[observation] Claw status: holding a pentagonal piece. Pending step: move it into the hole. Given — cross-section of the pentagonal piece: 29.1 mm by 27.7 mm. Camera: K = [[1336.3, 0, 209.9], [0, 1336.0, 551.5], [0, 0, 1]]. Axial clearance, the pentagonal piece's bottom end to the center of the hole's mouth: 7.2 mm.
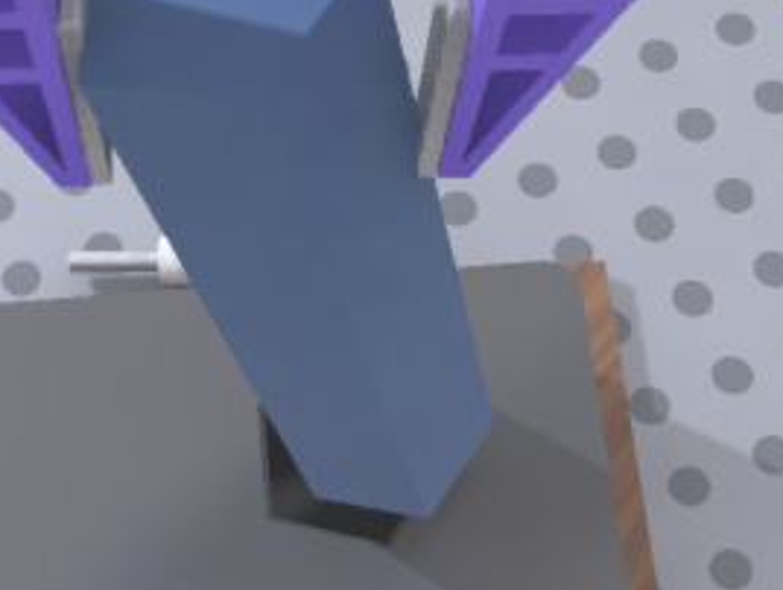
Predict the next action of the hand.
Swing the pentagonal piece's top 16° right and 2° toward the camera, pivoting on its tip. Turn it 4° counterclockwise, as seen from its top. Move the pentagonal piece 6 mm left and 2 mm toward the camera. Then slide it straight in.
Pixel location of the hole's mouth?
(347, 455)
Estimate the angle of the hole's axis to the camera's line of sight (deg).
20°
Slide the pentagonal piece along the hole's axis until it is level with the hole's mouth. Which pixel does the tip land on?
(388, 450)
